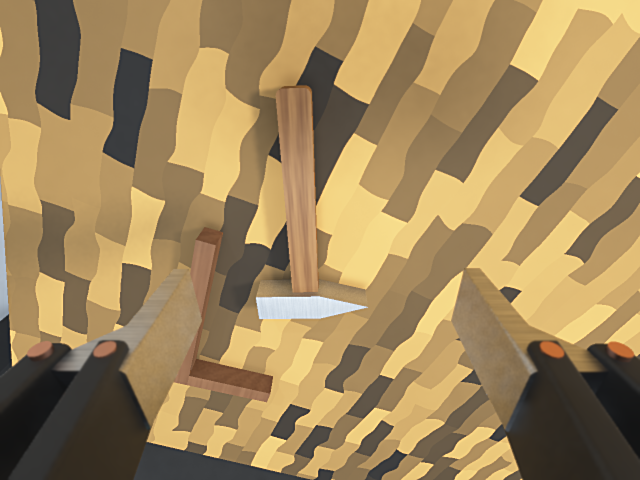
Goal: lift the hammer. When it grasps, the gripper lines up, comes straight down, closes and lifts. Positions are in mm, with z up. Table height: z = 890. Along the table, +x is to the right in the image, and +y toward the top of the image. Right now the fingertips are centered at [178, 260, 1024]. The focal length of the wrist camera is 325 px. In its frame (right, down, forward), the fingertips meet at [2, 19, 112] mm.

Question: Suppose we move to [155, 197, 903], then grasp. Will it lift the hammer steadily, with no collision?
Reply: Yes

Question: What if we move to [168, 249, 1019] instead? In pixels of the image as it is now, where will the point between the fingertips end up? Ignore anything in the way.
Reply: [296, 310]

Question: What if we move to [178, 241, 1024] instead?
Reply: [325, 336]

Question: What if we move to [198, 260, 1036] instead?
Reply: [389, 322]

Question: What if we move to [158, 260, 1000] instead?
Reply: [275, 259]

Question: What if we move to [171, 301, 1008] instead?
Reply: [302, 167]

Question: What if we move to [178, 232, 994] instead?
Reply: [324, 302]

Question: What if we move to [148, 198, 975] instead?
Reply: [271, 325]

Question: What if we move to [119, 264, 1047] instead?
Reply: [112, 336]
